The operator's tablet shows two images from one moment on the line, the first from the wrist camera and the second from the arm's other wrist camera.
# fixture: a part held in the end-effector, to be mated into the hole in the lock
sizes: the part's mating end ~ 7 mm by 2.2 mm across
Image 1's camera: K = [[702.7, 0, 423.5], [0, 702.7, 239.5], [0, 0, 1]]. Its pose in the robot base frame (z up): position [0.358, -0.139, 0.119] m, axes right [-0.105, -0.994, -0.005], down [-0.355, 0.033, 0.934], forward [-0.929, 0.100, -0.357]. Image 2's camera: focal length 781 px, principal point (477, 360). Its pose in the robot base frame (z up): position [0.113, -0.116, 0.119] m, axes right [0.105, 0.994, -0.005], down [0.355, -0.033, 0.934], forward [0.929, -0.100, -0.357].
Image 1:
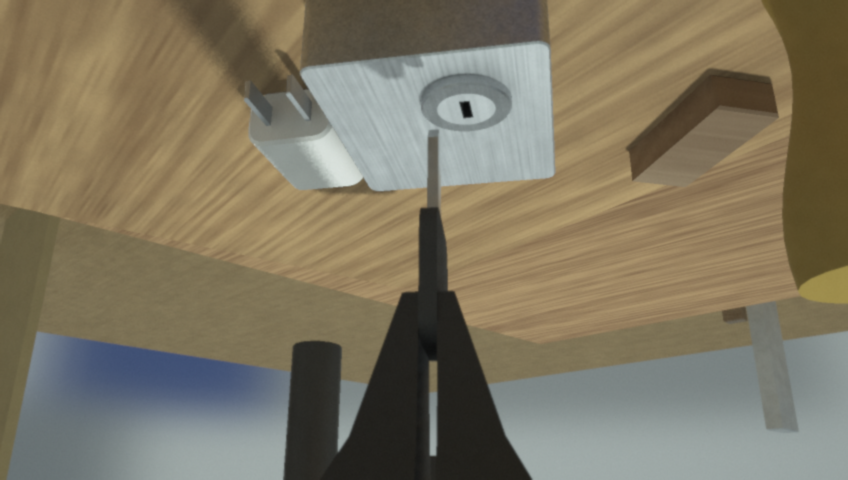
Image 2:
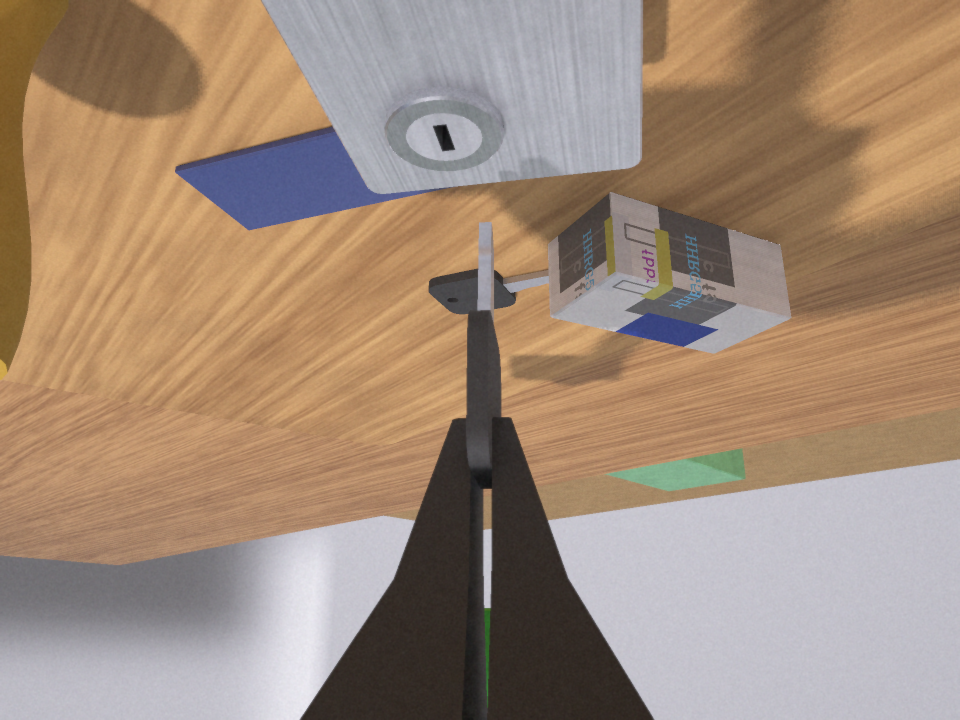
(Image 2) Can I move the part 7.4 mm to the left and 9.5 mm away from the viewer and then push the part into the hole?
No. That move goes the wrong way. Roll the part 5° anticlockwise, as seen from its tail end. Move the part 7.4 mm to the left and 9.5 mm toward the viewer. Then slide it straight in.
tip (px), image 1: (434, 132)
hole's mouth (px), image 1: (466, 109)
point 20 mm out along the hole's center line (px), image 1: (467, 191)
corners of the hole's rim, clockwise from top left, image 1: (458, 101), (469, 100), (473, 117), (463, 118)
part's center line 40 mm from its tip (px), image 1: (434, 323)
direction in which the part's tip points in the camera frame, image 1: [0.01, -0.93, 0.36]
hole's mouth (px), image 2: (444, 137)
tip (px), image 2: (485, 225)
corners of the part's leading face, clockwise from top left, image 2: (479, 222), (491, 221), (492, 228), (480, 228)
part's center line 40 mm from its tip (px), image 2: (485, 445)
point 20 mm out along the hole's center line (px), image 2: (441, 241)
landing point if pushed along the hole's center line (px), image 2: (486, 171)
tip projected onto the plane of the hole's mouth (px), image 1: (434, 84)
